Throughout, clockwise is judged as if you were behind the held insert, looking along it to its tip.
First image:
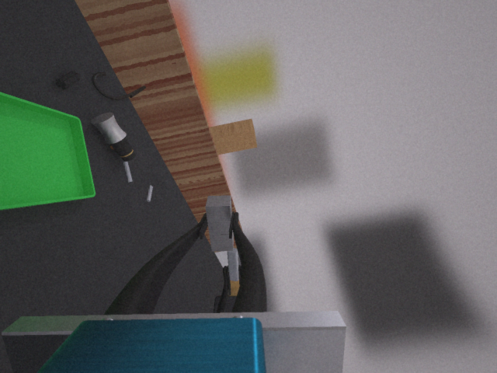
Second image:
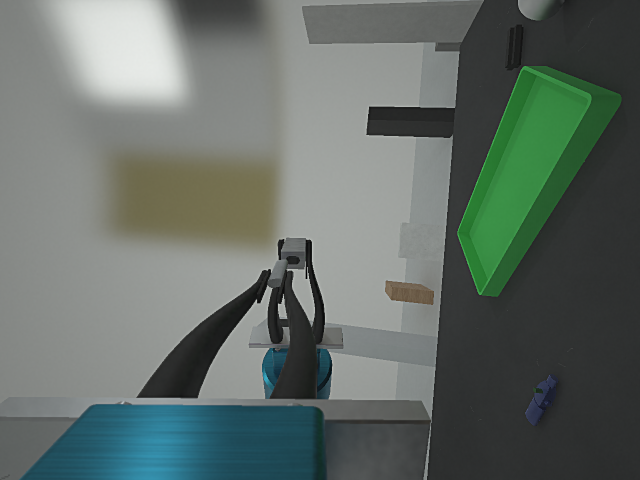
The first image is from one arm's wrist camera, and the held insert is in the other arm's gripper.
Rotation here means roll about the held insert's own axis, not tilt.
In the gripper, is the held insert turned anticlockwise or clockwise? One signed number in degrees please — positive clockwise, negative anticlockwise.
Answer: -10
